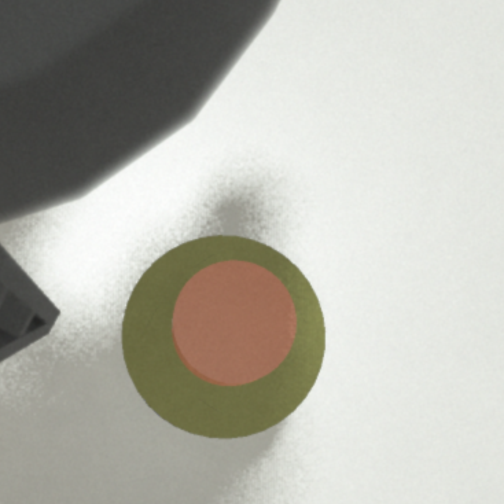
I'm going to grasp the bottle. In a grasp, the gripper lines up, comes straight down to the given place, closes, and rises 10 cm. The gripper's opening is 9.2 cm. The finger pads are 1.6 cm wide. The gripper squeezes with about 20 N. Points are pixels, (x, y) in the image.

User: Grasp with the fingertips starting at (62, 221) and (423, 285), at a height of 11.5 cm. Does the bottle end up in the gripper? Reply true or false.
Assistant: false
